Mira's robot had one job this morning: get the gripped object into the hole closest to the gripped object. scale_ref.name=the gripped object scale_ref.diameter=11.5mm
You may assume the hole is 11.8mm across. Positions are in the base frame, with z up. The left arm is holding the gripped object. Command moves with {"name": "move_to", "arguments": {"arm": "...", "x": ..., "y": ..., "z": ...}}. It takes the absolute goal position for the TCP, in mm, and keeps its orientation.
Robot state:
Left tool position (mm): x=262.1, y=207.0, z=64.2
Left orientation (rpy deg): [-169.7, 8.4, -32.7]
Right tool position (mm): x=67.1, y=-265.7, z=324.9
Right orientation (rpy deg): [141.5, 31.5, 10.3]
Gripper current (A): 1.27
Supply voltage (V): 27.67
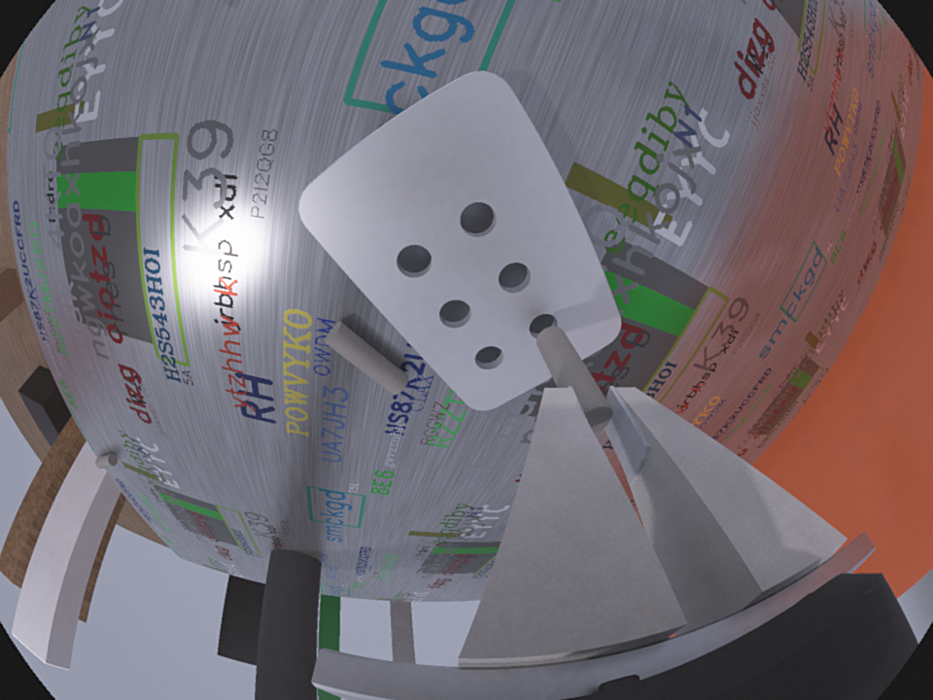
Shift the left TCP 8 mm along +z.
{"name": "move_to", "arguments": {"arm": "left", "x": 262.1, "y": 207.0, "z": 72.2}}
